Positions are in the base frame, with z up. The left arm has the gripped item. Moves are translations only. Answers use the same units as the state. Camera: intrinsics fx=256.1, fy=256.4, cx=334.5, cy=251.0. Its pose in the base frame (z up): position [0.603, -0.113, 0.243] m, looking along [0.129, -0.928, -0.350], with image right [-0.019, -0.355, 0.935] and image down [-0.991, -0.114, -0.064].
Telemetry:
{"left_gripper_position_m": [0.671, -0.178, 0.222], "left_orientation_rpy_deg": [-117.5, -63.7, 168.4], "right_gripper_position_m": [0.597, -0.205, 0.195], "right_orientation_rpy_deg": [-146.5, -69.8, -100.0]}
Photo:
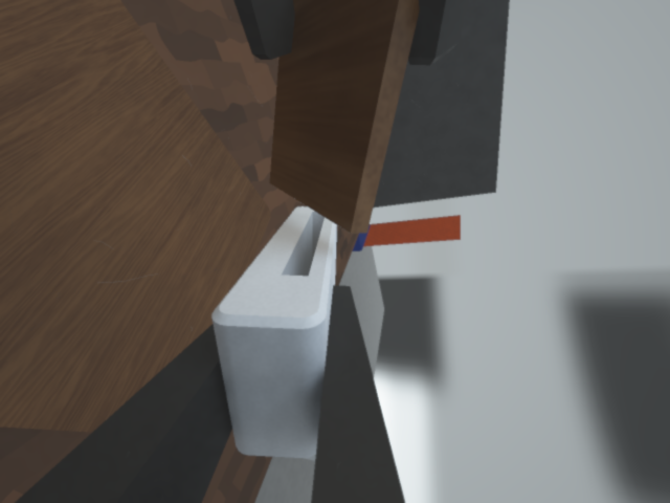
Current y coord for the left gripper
-0.178
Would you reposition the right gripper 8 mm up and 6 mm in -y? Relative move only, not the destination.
[0.000, -0.006, 0.008]
